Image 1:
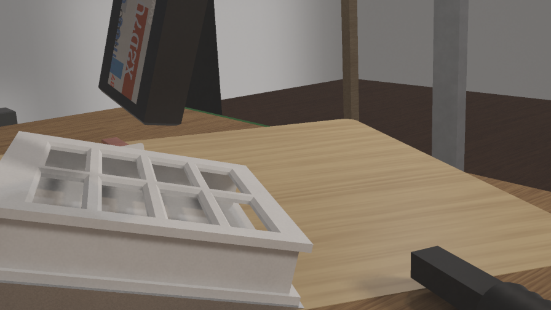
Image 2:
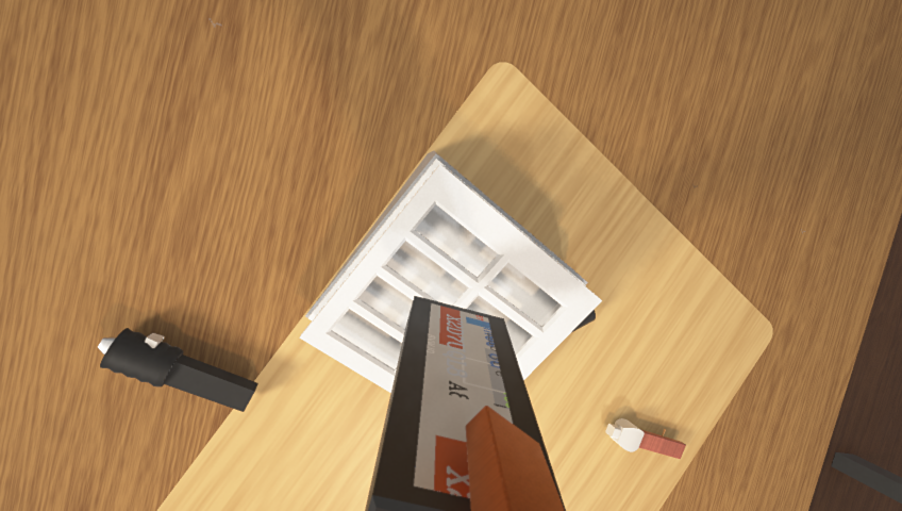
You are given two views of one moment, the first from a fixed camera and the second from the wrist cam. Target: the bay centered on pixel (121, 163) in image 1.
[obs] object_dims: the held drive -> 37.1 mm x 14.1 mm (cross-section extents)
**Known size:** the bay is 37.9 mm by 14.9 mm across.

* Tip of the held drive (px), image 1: (137, 108)
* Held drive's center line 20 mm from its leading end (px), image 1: (148, 53)
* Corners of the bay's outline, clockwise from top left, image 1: (102, 150), (137, 155), (142, 178), (102, 172)
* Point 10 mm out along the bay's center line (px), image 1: (125, 139)
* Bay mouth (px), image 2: (497, 328)
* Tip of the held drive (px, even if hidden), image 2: (454, 321)
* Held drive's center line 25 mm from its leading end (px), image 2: (455, 351)
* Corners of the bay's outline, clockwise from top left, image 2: (479, 296), (535, 338), (515, 358), (458, 318)
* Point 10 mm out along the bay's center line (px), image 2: (502, 339)
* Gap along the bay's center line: 29 mm
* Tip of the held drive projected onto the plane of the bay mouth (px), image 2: (447, 292)
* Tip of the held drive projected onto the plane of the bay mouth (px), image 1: (123, 185)
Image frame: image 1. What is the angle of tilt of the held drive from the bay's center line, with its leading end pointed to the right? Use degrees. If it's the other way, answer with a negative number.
-1
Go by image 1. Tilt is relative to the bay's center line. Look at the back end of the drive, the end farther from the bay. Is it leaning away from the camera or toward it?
Toward it
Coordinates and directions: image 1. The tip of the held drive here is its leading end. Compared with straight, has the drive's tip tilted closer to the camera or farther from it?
Farther from the camera.
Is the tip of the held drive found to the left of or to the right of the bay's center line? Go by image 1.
Right
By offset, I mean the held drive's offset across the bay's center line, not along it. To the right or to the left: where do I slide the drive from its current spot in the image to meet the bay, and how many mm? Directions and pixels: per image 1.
To the left, 2 mm
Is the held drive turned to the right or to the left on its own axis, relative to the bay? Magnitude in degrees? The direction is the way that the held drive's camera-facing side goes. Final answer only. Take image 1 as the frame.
24° right
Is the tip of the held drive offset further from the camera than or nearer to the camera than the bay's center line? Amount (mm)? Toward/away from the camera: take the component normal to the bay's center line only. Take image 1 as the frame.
32 mm nearer
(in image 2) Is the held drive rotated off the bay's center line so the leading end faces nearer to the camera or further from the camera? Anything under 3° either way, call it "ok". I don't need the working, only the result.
Further
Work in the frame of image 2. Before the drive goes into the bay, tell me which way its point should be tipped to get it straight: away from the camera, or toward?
Toward
